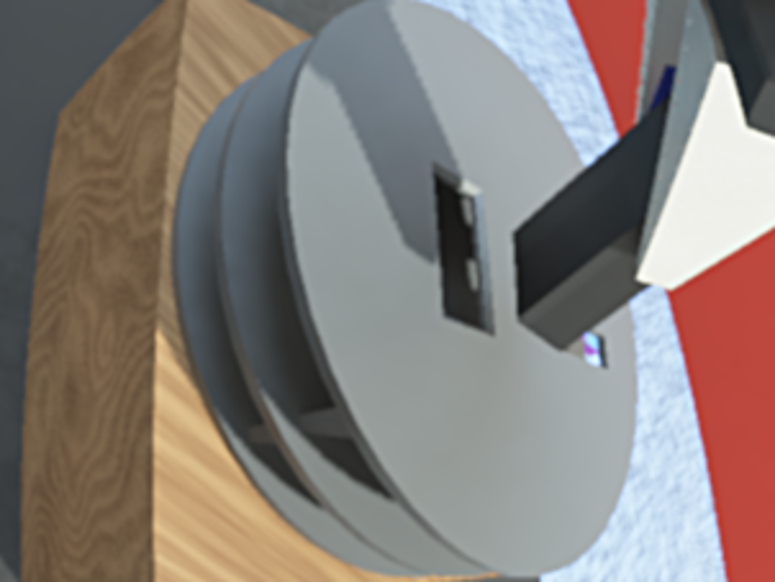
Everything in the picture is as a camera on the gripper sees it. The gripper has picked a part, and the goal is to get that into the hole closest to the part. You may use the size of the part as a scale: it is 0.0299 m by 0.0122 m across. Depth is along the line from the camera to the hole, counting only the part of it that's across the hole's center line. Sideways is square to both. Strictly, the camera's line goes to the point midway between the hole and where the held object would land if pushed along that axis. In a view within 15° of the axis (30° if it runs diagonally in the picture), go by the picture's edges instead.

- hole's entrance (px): (464, 248)
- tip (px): (533, 290)
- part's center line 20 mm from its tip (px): (603, 232)
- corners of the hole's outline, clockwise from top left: (436, 168), (479, 193), (491, 330), (446, 313)
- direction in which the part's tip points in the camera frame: [-0.58, 0.44, 0.69]
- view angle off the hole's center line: 59 degrees
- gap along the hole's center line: 14.0 mm
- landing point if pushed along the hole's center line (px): (478, 305)
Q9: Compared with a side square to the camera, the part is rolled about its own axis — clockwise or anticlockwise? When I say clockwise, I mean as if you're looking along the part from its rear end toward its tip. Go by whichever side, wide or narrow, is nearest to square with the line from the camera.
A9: anticlockwise
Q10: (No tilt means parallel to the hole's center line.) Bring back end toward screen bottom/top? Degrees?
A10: Toward screen bottom, 21°
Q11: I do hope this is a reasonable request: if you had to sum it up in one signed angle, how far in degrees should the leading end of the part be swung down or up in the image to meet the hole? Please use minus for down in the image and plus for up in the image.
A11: +21°
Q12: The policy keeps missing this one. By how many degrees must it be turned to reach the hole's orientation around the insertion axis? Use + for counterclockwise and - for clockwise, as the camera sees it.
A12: 26°
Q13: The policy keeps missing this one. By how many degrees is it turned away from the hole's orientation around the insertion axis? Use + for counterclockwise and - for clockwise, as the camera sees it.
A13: -26°
